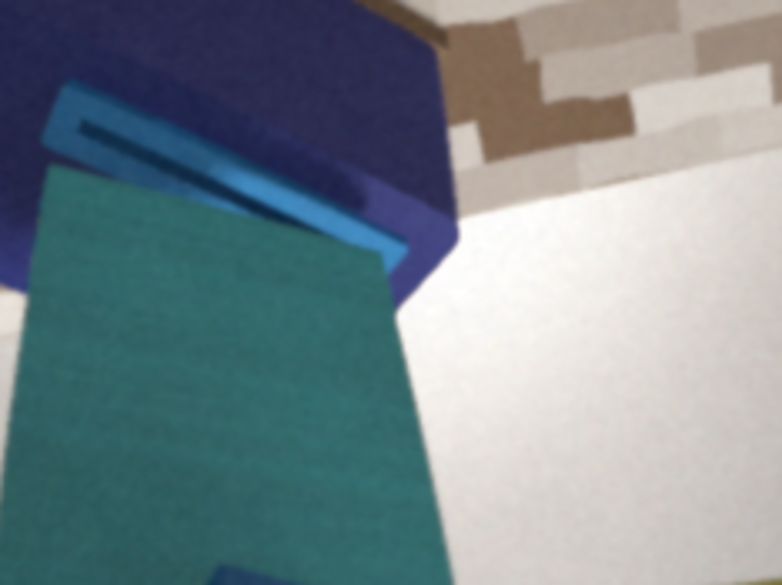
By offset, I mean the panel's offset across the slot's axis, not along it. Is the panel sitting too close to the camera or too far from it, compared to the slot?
Too close
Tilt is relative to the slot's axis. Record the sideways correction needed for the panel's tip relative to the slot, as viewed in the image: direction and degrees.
Right, 10°
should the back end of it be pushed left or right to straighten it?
left
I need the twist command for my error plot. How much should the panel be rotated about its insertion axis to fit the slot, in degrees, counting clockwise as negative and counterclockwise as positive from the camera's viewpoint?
-5°
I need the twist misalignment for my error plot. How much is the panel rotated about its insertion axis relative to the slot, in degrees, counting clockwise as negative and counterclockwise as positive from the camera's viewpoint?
5°
